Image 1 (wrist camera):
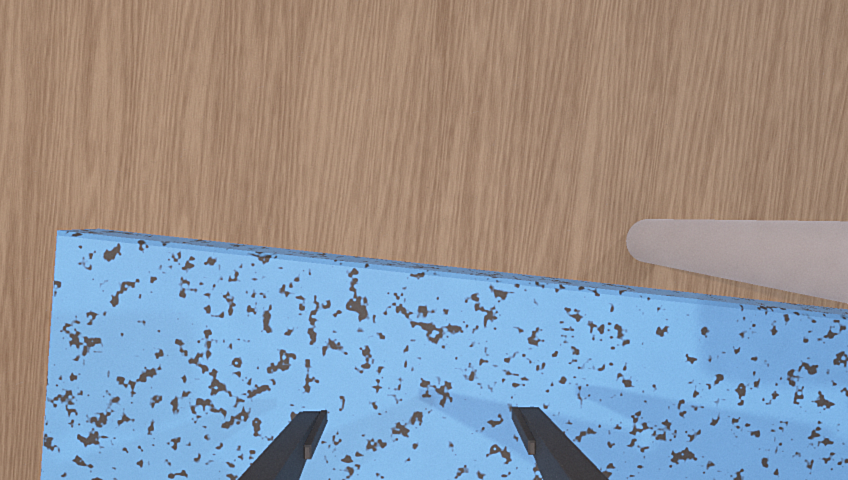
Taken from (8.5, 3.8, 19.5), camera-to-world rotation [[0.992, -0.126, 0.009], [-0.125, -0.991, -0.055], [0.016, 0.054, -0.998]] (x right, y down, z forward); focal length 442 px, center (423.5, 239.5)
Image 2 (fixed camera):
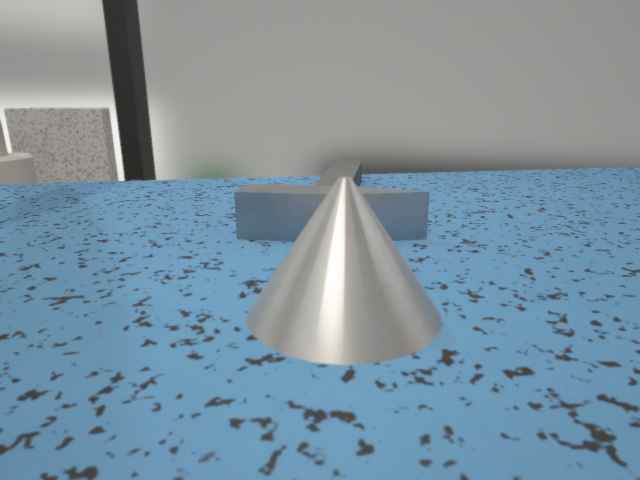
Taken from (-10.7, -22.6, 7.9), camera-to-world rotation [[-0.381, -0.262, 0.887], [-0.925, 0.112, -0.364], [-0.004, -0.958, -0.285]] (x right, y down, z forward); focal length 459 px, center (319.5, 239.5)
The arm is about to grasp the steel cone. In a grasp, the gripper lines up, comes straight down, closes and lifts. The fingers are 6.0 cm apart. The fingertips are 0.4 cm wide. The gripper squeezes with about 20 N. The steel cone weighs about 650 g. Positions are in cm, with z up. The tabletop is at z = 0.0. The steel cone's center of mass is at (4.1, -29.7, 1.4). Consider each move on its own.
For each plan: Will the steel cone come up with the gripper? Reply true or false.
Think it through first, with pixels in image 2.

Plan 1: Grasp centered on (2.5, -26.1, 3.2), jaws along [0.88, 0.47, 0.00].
Open fingertips: (203, 242) and (338, 282)
Their height above the table: 3.2 cm
Way in: clear.
Between the pads: nothing. They close 2.1 cm to the side of it.
Answer: false

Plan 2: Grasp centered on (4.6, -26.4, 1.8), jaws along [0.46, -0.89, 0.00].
Open fingertips: (185, 303) and (310, 256)
Their height above the table: 1.8 cm
Way in: a finger hits the steel cone at (313, 231).
Answer: false
